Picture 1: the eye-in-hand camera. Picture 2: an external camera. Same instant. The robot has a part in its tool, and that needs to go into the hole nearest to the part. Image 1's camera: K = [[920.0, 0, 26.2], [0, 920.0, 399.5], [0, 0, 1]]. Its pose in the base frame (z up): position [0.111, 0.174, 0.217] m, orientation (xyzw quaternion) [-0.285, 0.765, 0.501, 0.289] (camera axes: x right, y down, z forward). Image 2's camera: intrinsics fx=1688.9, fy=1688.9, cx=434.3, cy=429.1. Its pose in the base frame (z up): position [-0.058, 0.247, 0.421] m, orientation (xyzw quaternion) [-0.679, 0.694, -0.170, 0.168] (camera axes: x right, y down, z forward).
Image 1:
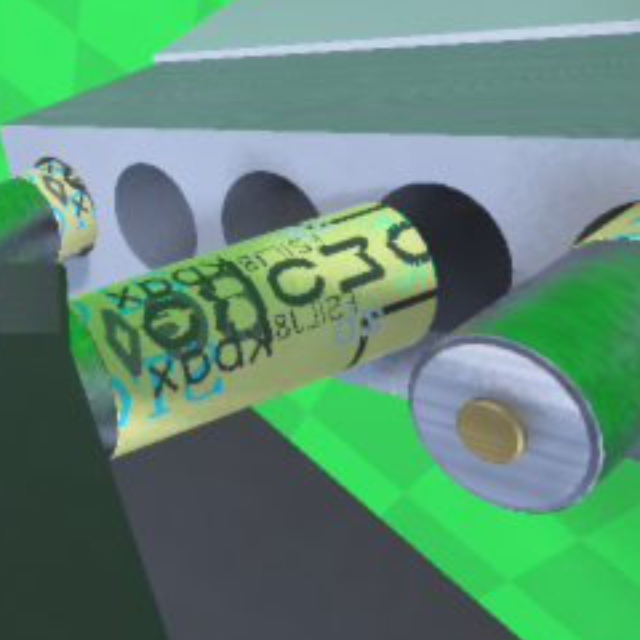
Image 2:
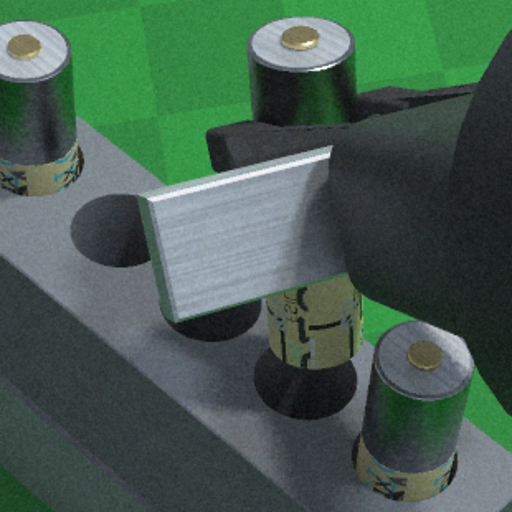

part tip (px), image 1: (382, 275)
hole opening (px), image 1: (433, 260)
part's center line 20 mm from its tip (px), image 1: (244, 323)
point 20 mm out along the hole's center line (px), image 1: (332, 323)
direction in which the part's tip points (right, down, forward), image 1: [0.91, -0.32, 0.28]
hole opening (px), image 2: (305, 377)
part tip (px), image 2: (316, 339)
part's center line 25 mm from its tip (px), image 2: (311, 235)
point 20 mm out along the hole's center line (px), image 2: (312, 313)
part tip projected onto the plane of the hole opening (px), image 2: (312, 372)
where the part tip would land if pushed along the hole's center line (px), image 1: (432, 244)

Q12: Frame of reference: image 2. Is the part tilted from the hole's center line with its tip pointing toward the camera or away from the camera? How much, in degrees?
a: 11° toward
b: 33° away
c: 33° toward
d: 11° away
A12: a

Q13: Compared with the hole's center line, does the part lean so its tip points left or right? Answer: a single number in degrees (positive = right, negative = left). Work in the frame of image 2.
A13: 7

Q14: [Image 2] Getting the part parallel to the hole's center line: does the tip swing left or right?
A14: left

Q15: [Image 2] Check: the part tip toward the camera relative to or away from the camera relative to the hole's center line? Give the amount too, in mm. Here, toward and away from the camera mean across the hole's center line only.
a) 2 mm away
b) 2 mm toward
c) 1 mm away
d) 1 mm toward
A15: a

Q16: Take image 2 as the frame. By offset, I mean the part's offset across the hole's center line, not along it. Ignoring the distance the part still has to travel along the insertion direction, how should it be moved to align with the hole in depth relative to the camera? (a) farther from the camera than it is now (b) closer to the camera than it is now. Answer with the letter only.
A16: b

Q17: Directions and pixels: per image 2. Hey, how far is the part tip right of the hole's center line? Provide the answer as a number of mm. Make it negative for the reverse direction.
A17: 1

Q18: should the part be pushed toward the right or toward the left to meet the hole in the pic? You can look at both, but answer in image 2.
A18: toward the left

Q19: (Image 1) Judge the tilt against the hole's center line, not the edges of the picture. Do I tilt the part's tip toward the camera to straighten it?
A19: No.

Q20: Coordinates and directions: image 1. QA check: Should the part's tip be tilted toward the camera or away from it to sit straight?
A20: The tip should be tilted 8° away from the camera.

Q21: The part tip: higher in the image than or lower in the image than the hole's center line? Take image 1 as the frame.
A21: higher
